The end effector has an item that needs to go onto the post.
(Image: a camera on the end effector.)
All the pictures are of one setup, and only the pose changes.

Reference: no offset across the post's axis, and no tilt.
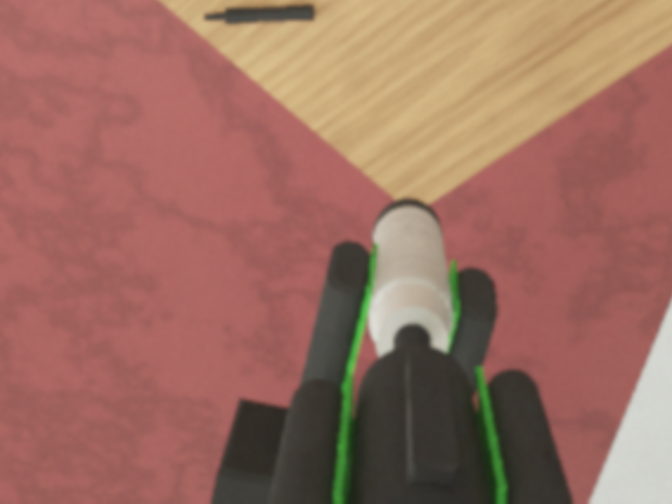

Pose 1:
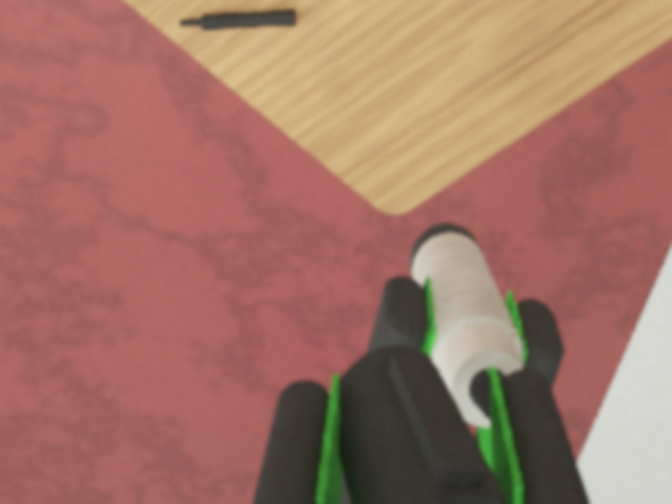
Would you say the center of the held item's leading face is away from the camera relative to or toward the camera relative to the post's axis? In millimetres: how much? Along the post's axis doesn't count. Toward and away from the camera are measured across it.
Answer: Toward, 6.3 mm
